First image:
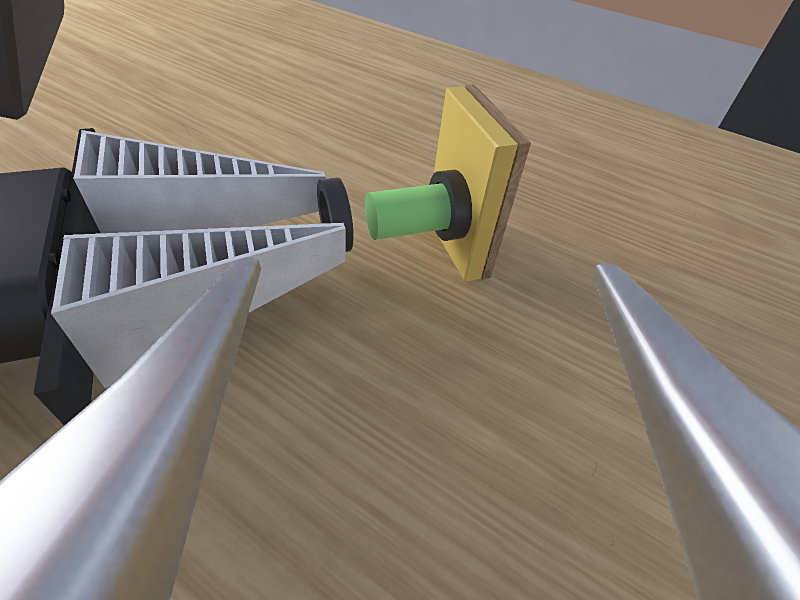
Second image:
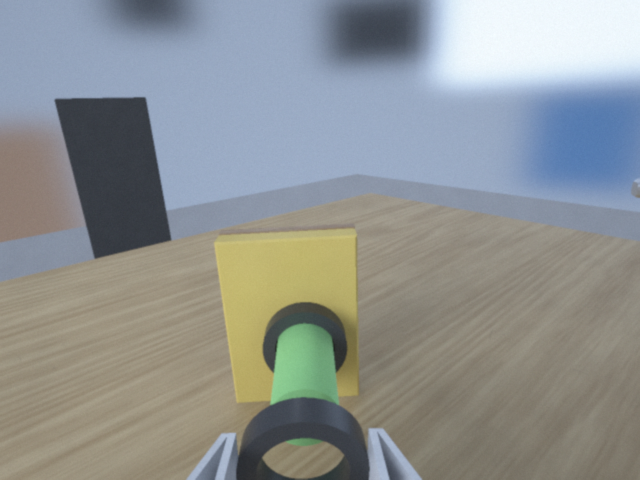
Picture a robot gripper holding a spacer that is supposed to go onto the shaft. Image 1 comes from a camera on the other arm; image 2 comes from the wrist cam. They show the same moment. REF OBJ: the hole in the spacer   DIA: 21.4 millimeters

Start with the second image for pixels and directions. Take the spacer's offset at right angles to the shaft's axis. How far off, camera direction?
3 mm too close to the camera.
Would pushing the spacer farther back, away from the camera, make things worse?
No
